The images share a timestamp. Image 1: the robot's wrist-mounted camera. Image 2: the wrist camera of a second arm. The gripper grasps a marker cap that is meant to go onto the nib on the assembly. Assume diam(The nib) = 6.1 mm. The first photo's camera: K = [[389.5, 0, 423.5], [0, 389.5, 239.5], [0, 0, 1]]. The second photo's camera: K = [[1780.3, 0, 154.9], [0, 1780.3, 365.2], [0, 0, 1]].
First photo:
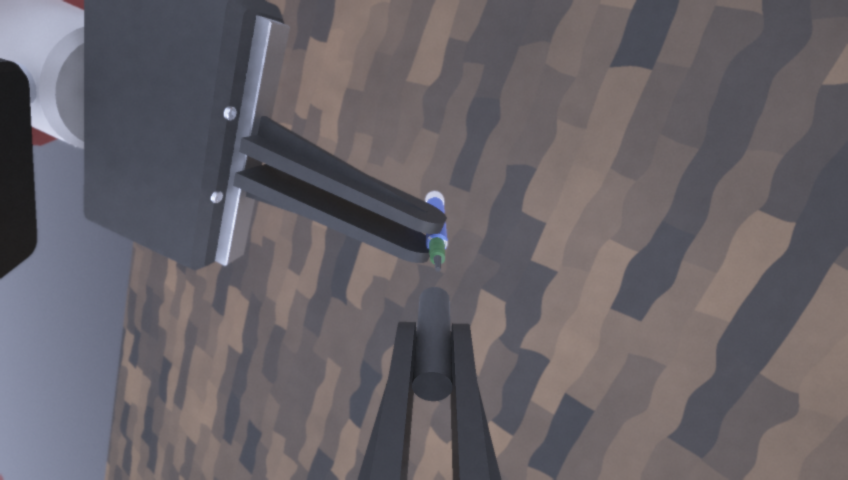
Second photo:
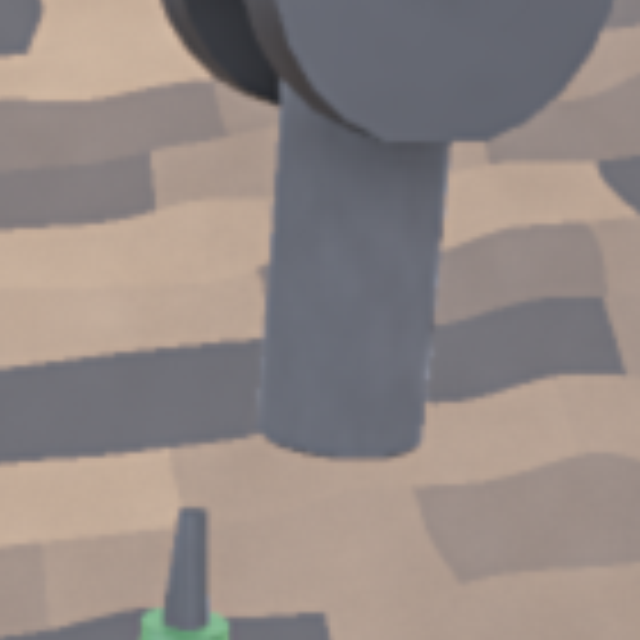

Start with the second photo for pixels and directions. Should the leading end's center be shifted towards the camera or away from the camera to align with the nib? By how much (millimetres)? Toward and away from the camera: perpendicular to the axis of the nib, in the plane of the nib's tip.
Towards, 2.6 mm
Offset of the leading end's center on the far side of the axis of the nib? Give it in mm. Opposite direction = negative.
+2.6
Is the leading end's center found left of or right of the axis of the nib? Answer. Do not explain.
Right
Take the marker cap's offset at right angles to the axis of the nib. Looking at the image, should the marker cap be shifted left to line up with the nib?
Yes
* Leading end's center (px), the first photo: (434, 299)
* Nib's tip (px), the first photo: (438, 269)
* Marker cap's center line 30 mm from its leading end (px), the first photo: (432, 362)
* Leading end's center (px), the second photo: (338, 436)
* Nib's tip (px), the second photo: (193, 511)
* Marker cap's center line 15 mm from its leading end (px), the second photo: (359, 200)
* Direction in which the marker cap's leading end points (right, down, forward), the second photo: [-0.06, 0.97, 0.25]
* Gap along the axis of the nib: 4.9 mm
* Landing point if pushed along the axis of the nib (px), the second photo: (332, 510)
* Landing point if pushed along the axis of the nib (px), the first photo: (434, 290)
